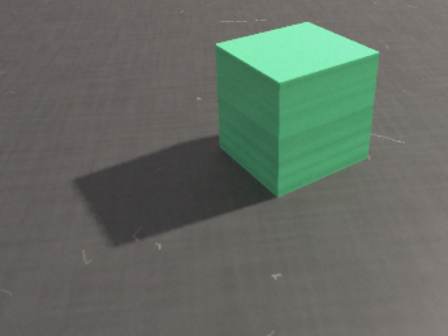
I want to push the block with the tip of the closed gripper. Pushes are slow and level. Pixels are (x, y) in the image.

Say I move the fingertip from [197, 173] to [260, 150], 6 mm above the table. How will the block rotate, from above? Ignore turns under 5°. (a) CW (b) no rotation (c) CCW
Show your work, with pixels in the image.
In the image, it goes mostly right.
The center of mass is at [294, 102]. Projected to the push's height, it's at [292, 138].
The push's line passes through the center of mass.
Pushing right, through the center of mass, slides it with almost no turn.
Answer: b
